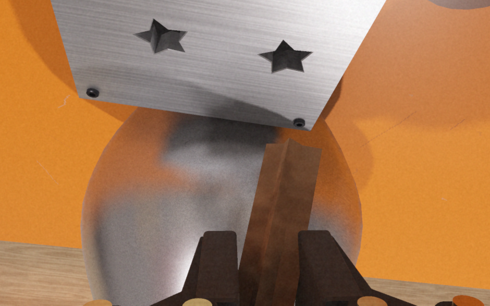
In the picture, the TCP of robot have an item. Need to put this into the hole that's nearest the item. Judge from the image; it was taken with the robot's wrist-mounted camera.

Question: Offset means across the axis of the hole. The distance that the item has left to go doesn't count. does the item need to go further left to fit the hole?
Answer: yes

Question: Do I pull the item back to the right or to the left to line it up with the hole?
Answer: left

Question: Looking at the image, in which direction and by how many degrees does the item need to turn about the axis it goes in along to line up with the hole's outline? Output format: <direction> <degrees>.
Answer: clockwise 7

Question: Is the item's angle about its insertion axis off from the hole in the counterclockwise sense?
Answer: Yes.

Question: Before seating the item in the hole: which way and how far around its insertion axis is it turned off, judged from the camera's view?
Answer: counterclockwise 7°

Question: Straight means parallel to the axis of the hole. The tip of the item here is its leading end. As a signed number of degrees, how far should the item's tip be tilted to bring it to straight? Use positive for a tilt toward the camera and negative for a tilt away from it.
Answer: -6°

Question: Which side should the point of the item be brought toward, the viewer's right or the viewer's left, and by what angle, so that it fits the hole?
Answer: The viewer's left, 9°

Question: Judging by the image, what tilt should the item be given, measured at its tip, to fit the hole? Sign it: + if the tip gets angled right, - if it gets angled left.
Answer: -9°

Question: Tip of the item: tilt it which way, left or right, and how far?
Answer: 9° to the left

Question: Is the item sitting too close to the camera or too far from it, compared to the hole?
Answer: Too close

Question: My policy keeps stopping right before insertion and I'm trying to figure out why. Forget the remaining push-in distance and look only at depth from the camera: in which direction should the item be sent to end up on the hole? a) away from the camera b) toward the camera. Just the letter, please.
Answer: a

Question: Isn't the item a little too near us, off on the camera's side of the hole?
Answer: Yes
